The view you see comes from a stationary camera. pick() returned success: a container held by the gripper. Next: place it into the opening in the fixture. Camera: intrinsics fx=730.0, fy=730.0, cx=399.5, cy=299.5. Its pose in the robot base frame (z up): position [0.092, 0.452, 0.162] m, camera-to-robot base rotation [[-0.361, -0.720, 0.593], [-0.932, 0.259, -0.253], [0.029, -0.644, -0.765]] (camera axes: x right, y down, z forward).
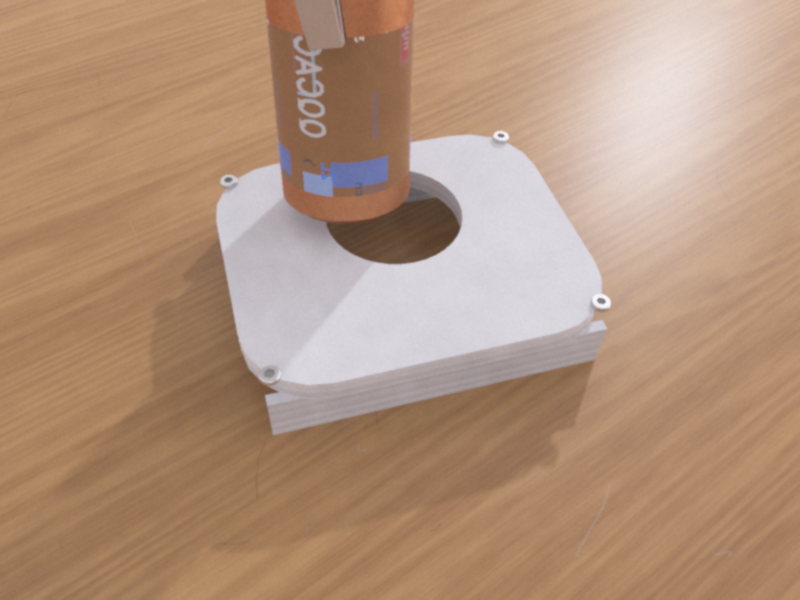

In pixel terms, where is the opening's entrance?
(393,214)
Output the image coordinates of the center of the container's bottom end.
(346,194)
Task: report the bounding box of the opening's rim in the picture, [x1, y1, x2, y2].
[325, 169, 462, 263]
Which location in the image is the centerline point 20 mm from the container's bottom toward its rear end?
(344,127)
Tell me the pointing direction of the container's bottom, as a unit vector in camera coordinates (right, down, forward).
[-0.02, 0.79, 0.61]
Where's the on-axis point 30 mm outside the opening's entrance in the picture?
(396,126)
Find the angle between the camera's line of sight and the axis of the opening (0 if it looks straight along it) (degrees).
47 degrees
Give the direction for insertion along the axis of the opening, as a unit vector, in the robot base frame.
[0.00, 0.00, -1.00]
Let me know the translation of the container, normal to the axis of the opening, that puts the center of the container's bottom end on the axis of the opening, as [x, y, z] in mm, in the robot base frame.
[-7.8, -11.4, 0.0]
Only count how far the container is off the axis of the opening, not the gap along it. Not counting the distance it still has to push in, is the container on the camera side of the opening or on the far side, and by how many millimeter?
On the far side, 3.6 mm.
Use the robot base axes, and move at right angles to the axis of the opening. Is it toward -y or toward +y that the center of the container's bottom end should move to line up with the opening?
-y
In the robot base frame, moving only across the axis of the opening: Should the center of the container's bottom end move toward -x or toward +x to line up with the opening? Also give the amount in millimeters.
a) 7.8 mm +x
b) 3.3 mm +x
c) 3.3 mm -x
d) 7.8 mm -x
d
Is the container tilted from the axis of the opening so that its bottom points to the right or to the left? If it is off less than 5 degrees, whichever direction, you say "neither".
neither
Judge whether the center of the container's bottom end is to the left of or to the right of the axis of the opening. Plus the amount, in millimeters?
left, 13.3 mm
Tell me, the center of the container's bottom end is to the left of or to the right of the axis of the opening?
left
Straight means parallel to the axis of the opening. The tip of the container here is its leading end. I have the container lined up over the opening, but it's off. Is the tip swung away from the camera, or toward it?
Toward the camera.
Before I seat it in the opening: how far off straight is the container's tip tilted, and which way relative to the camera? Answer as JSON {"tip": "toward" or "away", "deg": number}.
{"tip": "toward", "deg": 12}
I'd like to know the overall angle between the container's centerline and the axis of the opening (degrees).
12 degrees
